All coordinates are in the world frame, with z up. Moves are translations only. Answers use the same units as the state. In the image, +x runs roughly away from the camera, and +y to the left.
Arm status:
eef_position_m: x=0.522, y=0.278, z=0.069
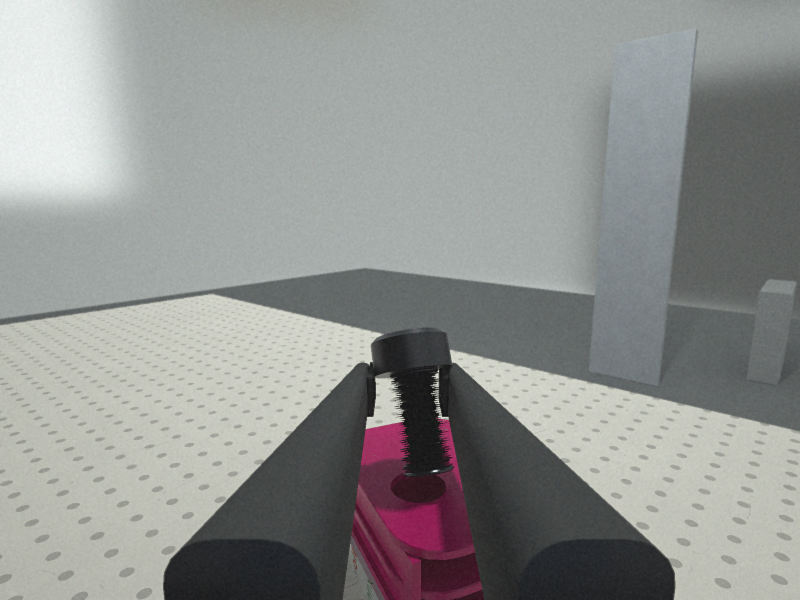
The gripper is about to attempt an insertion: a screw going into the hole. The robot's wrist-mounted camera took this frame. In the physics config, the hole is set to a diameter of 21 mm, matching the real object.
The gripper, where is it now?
x=0.522, y=0.278, z=0.069
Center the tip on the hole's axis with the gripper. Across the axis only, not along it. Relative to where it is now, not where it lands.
x=0.000, y=0.004, z=0.000
